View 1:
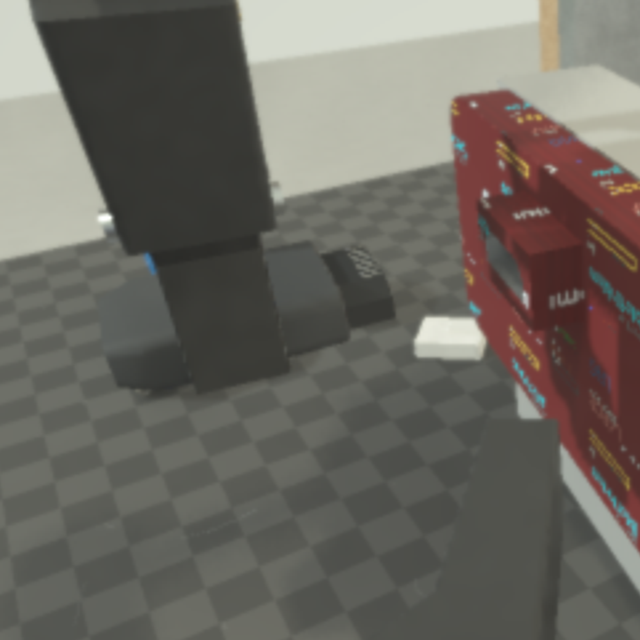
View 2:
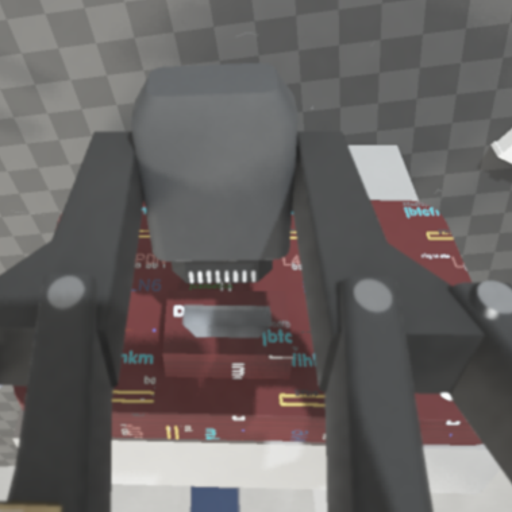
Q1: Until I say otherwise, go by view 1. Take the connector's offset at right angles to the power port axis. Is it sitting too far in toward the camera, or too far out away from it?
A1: Too far in toward the camera
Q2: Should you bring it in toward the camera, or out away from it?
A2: Out away from it
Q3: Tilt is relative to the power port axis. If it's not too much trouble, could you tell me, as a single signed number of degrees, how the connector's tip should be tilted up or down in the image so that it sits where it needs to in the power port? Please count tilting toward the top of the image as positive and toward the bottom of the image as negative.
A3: -2°
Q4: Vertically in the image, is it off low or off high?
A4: High
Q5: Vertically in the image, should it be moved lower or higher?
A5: Lower
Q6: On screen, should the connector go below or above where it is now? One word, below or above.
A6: below
